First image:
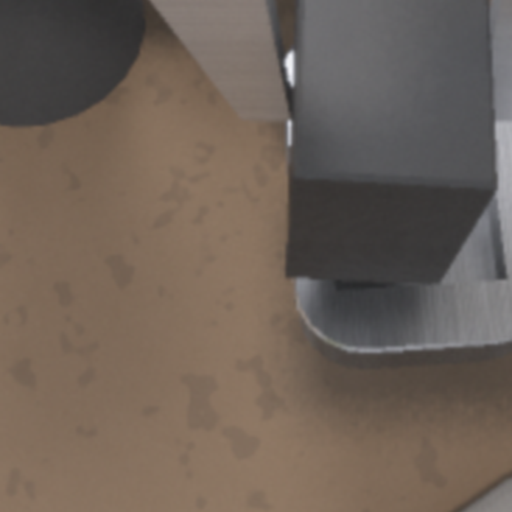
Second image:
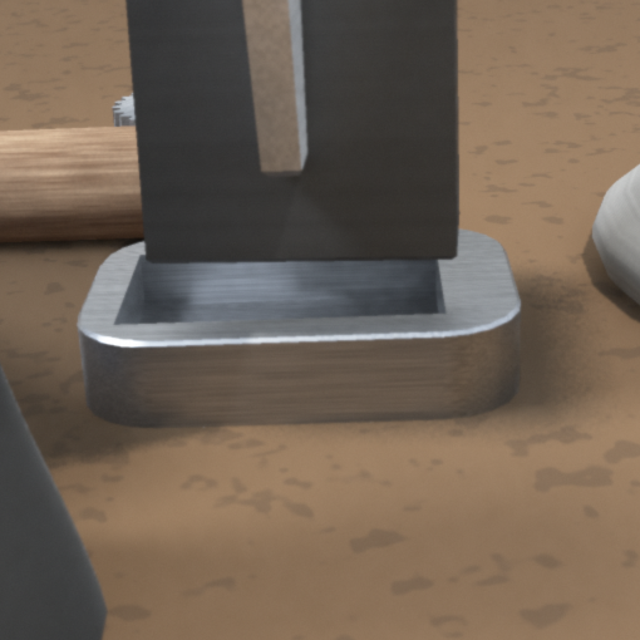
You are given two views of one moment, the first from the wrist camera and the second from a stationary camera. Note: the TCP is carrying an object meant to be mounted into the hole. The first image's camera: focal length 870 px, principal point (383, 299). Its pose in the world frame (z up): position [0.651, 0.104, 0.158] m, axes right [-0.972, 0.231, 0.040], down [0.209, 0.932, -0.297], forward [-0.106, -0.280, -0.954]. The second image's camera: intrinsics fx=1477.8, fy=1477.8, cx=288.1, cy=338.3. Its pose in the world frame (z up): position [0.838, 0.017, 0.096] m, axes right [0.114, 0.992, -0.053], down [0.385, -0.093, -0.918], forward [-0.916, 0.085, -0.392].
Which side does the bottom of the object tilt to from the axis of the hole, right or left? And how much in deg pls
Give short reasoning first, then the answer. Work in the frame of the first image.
Bottom at (363, 161)
30 mm back along its center line: (387, 62)
If it were straight, that would be at (367, 62)
The difference has a component of 20.2 px right
At about 7.28 px/mm, that's 20.2 / 7.28 = 2.8 mm
Its tail end leans asin(2.8 / 30) = 5° that way, so its bottom points left
Answer: 5° left

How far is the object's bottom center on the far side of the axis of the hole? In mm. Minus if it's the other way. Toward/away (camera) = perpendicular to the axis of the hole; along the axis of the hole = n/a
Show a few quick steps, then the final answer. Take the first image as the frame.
The first image: bottom at (363, 161), hole at (409, 158)
The second image: bottom at (309, 240), hole at (283, 282)
Let g be the gap along the axis, d the offset away from the first image's camera, and s the offset to the right in the first image
s ≈ -8.1 mm
In the first image it looks -1.6 mm out along the axis: 0.45 g + 0.89 d + 0.05 s = -1.6
In the second image it looks 5.8 mm out along the axis: 0.93 g + 0.08 d + 0.35 s = 5.8
Solving: g = 9.8 mm, d = -6.3 mm
Answer: -6.3

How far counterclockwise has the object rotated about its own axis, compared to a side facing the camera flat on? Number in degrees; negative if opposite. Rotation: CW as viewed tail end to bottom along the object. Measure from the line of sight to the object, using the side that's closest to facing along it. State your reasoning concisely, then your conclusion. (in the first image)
Across its bottom, its midline runs from (293, 156) to (431, 165)
Square to the camera, that would run from (295, 143) to (430, 178)
So it's rolled about 12° counterclockwise
Answer: 12

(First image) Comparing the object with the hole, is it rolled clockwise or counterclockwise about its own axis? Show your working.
Across its bottom, its midline runs from (293, 156) to (431, 165)
Matched to the hole, that would run from (293, 161) to (431, 160)
So it's rolled about 5° clockwise
Answer: Clockwise

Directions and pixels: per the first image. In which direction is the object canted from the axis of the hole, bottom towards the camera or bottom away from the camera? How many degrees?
1° towards

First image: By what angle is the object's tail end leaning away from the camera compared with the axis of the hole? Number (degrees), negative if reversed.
1
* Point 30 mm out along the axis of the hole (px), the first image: (423, 68)
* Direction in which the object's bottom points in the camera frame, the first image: [-0.13, 0.30, 0.94]
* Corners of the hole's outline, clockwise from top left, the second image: (140, 254), (435, 243), (446, 313), (113, 324)
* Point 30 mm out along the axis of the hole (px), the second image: (272, 92)
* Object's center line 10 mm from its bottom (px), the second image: (306, 174)
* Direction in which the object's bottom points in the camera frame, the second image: [0.05, 0.95, 0.31]
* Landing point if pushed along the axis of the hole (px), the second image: (312, 302)
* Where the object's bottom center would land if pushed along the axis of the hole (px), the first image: (362, 185)

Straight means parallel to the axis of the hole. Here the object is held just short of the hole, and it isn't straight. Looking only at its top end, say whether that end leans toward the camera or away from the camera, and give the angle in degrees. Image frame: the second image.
Away from the camera, 5°

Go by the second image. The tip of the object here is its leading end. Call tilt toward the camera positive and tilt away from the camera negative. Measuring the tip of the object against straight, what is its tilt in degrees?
+5°

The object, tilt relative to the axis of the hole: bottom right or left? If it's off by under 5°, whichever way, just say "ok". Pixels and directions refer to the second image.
ok
